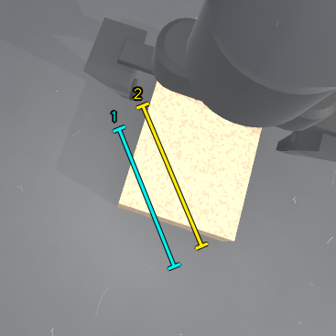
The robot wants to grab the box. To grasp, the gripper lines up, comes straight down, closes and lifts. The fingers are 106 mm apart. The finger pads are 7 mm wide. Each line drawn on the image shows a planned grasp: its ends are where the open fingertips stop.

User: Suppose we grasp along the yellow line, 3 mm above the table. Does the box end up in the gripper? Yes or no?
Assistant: No
